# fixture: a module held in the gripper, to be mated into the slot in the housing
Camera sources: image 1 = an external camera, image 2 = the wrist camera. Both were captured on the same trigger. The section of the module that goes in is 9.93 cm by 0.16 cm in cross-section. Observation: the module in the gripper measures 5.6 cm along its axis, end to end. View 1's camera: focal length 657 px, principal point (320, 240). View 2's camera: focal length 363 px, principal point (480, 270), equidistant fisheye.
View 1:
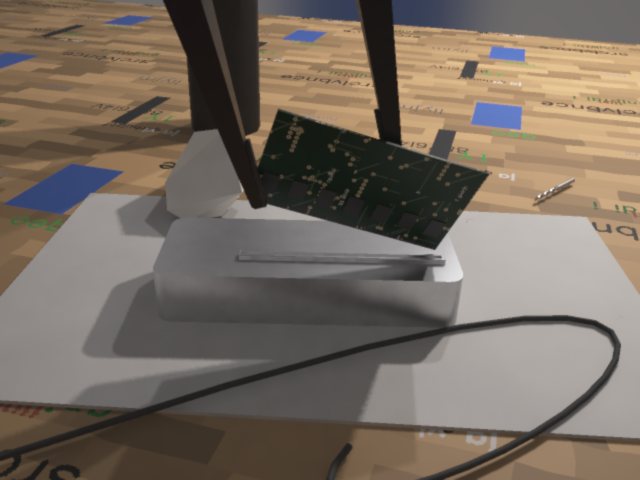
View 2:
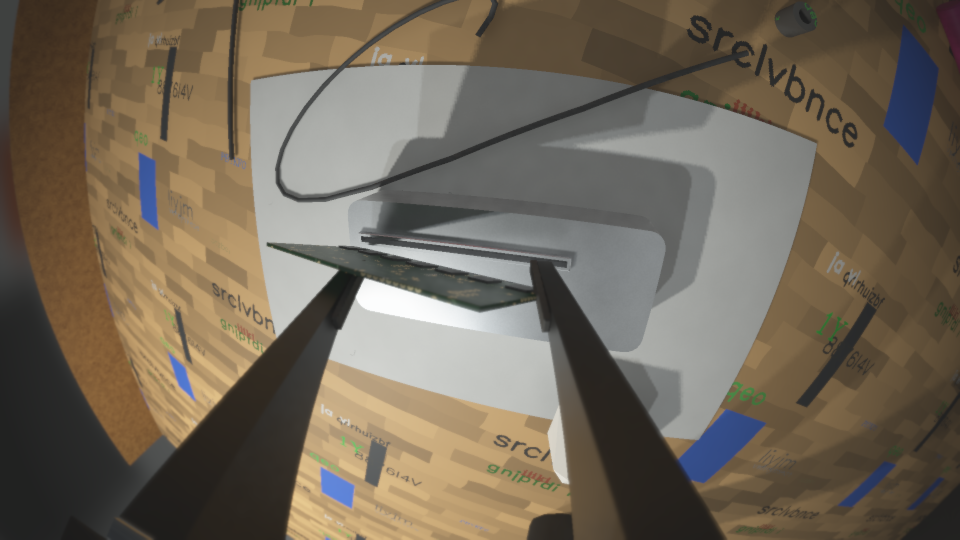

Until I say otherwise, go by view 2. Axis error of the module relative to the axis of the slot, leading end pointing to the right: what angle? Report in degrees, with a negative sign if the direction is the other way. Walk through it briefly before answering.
Leading end at (443, 268)
50 mm back along its center line: (352, 267)
If it were straight, that would be at (389, 330)
The difference has a component of 38.6 px to the left
At about 2.79 px/mm, that's 38.6 / 2.79 = 13.8 mm
Its tail end leans asin(13.8 / 50) = 16° that way, so its leading end points to the right
Answer: 16

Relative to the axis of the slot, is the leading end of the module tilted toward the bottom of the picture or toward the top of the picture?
down

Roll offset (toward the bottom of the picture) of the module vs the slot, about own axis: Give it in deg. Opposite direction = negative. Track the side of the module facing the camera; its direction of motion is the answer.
0

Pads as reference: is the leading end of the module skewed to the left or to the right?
right

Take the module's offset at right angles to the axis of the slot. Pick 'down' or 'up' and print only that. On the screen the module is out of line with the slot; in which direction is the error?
down

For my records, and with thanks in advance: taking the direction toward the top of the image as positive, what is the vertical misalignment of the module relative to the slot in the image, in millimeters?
-2.3 mm
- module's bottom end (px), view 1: (343, 224)
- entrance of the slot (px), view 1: (342, 254)
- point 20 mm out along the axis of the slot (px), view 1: (344, 219)
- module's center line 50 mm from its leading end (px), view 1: (382, 152)
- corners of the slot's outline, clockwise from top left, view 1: (245, 250), (438, 255), (439, 258), (244, 253)
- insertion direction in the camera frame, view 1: [-0.03, 0.88, 0.48]
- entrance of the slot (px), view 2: (455, 250)
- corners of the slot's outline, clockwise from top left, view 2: (362, 236), (564, 261), (564, 267), (363, 242)
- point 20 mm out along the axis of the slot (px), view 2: (440, 266)
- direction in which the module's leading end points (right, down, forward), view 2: [0.49, 0.00, 0.87]
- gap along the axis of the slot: 16.0 mm
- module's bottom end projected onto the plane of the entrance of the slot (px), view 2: (455, 255)
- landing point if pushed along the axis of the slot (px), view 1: (342, 252)
